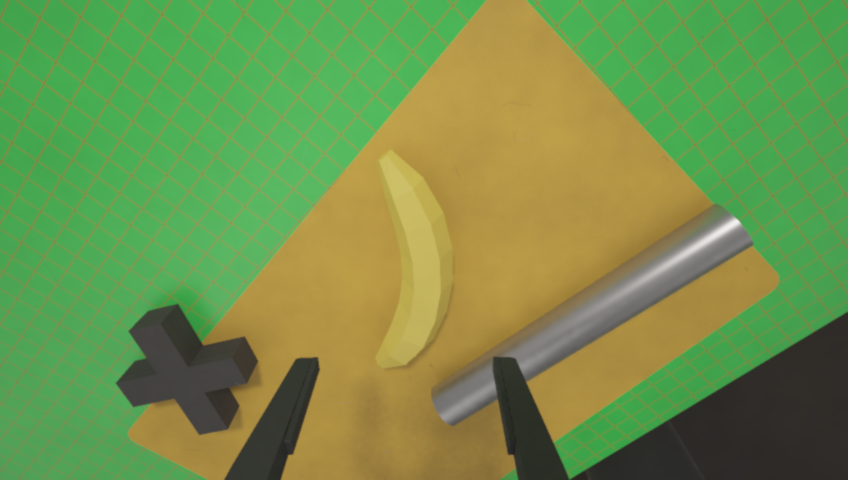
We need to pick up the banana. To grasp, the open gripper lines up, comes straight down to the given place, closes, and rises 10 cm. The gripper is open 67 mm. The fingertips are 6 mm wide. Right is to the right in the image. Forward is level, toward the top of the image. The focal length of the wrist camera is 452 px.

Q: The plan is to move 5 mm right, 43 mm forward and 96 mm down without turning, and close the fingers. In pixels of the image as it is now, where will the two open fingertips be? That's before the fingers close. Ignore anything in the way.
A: [359, 177] and [484, 176]

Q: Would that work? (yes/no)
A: no

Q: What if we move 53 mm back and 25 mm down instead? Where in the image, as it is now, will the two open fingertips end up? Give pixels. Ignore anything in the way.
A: [341, 412] and [479, 412]

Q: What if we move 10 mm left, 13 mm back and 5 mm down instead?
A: [301, 378] and [465, 378]
